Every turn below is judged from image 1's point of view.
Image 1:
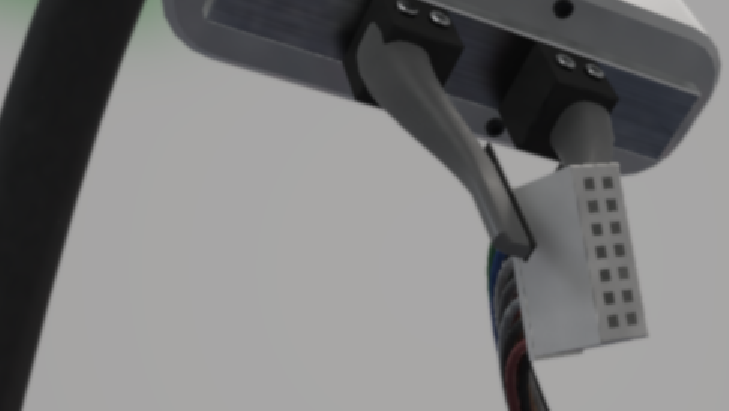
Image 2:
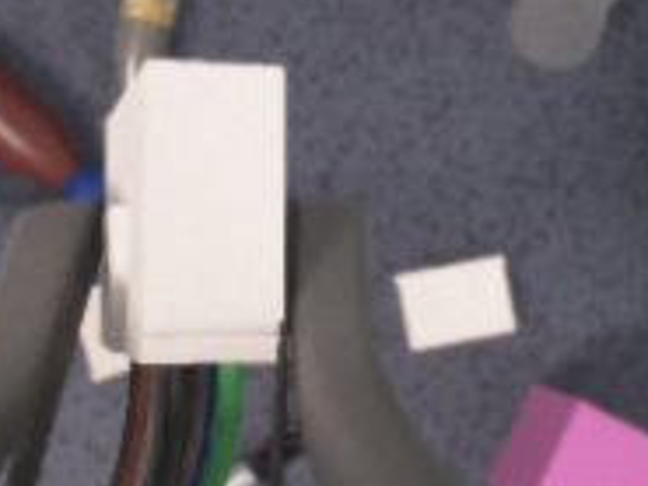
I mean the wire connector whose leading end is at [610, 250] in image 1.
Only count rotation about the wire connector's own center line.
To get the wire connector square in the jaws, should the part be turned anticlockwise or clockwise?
Clockwise
